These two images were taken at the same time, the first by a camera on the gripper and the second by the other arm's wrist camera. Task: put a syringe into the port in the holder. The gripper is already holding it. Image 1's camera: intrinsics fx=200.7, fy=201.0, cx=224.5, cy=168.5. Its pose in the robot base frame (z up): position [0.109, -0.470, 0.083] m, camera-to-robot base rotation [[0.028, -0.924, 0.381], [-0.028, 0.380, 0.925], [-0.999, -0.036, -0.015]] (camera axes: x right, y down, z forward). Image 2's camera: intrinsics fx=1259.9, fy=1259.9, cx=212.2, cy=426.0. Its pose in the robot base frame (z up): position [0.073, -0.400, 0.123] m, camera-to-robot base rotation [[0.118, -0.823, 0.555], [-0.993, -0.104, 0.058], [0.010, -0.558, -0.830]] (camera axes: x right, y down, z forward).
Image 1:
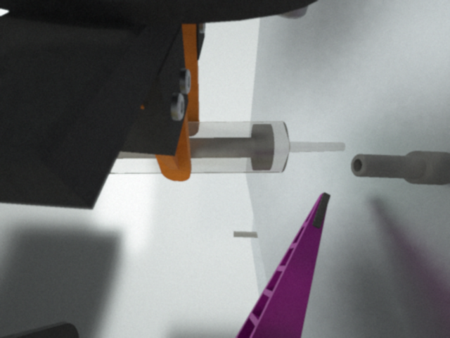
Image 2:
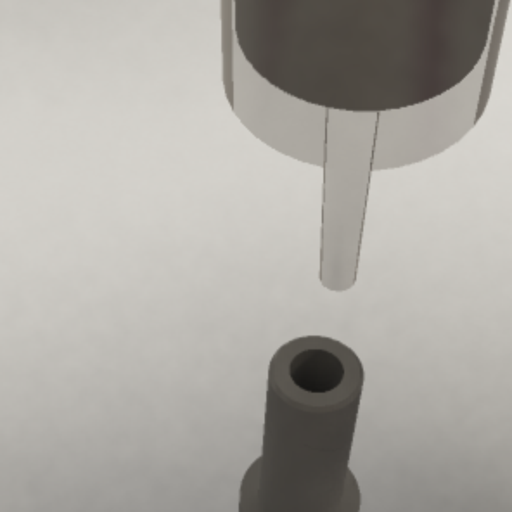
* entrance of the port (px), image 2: x=316, y=370
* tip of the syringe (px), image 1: x=342, y=146
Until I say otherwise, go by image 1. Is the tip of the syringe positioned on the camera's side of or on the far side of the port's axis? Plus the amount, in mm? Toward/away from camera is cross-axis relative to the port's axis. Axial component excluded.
2 mm to the far side
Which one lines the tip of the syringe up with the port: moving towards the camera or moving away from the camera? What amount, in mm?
2 mm towards
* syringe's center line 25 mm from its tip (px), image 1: x=278, y=147
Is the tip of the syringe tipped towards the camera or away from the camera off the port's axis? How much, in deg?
1° towards
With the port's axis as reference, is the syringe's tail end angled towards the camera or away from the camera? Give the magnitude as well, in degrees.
1° away
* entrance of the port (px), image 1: x=357, y=165
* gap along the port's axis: 5 mm
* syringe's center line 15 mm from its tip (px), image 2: x=348, y=158
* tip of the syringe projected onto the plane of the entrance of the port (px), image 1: x=354, y=147
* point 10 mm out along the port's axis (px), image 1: x=331, y=164
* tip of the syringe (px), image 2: x=337, y=276
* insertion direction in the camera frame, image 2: [-0.01, 0.56, 0.83]
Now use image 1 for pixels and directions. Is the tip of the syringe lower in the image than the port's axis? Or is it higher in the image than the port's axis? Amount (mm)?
7 mm higher
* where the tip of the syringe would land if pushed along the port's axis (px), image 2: x=333, y=309
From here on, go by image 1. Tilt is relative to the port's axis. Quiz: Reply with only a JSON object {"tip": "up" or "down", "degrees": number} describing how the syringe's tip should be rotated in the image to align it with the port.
{"tip": "down", "degrees": 3}
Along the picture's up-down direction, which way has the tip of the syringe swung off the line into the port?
Upward
